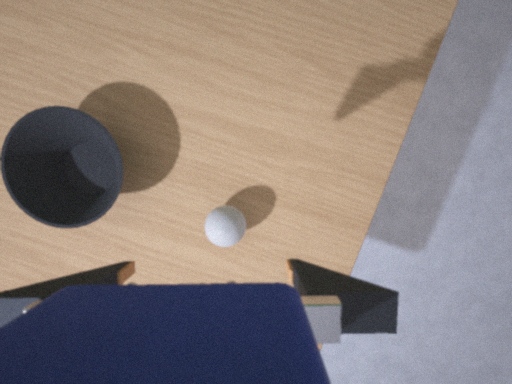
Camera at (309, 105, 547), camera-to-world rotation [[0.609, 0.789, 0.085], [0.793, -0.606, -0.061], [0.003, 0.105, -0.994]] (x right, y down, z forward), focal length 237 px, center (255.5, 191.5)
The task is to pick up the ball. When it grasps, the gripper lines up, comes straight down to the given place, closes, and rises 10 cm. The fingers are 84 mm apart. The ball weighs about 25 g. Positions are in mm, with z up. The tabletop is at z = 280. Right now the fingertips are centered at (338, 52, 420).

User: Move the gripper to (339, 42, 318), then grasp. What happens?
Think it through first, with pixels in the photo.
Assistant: Open fingertips: (180, 230) and (265, 228)
Their height above the table: 38 mm
Way in: clear.
The fingers overlap it by 5 mm from their tips.
They meet a corner or a slope.
That's too steep for friction to hold.
Answer: It slips out of the fingers as they lift.

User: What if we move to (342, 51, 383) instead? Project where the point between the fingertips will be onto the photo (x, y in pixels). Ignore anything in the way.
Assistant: (222, 249)

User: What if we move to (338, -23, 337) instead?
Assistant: (164, 275)

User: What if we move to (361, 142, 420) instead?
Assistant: (368, 201)

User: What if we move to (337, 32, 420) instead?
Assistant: (183, 285)

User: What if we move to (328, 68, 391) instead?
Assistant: (228, 223)

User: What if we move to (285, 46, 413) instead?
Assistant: (147, 196)

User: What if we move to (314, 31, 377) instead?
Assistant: (180, 233)

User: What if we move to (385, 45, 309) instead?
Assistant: (254, 260)
